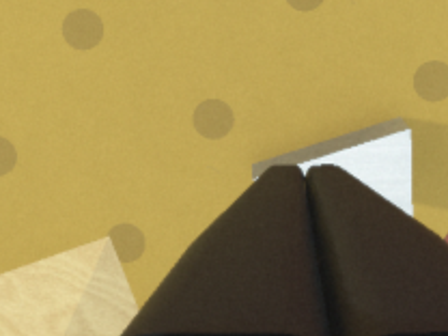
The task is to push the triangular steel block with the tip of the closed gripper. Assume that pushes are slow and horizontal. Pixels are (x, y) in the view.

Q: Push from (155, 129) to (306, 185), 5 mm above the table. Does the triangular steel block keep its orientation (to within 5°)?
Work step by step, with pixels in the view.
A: In the view, it goes mostly right.
The center of mass is at (354, 167).
The push's line passes below the center of mass.
Pushing right, below the center of mass, turns it counterclockwise.
Answer: No
